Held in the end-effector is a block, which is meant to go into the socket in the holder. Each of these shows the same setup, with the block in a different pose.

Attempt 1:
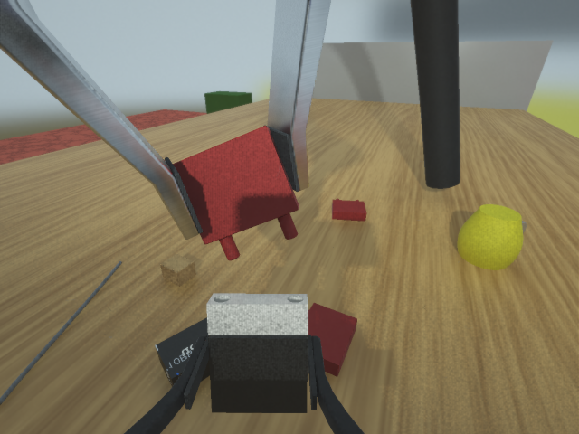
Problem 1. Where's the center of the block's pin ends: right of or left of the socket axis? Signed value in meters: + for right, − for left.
0.002

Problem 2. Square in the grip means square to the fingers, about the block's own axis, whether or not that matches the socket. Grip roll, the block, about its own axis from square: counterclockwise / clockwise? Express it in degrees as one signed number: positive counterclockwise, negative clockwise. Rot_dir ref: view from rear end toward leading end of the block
-26

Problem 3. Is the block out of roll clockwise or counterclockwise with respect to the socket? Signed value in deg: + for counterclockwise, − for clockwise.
-3

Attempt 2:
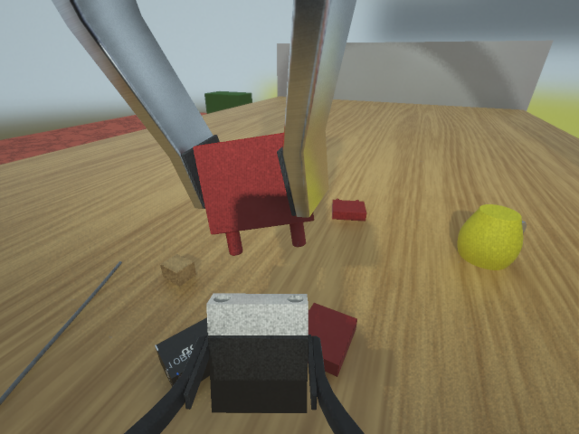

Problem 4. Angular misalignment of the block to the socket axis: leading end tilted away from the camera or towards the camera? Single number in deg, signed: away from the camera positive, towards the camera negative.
2

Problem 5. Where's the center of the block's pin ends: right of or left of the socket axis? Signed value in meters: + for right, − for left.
0.004

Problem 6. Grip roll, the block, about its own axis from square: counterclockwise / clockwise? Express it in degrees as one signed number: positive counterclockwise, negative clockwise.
27

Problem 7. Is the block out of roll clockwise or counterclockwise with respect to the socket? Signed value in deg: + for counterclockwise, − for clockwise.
-1
